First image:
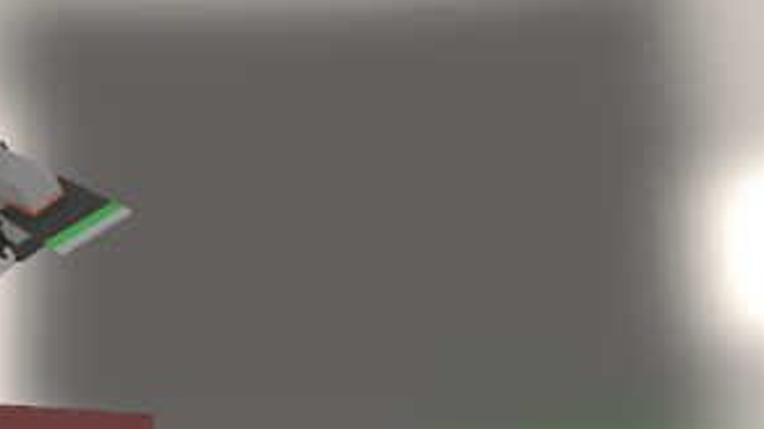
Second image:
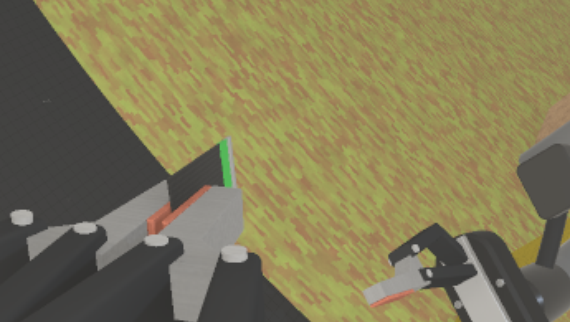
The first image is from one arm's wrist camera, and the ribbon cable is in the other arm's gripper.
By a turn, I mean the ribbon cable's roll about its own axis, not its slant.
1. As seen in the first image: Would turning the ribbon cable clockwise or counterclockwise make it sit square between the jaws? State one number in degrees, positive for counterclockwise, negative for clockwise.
+5.7

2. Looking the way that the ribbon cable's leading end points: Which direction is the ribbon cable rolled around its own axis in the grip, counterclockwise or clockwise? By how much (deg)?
counterclockwise, 5.7°
